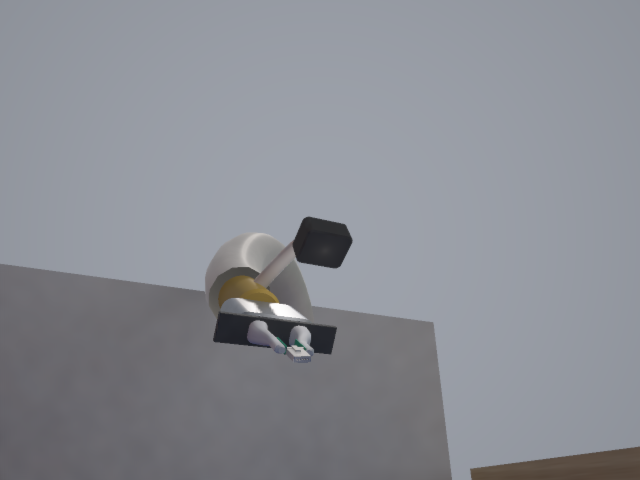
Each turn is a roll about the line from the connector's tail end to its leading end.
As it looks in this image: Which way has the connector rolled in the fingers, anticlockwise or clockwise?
anticlockwise

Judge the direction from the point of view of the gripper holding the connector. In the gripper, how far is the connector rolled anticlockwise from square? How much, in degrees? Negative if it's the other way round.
-7
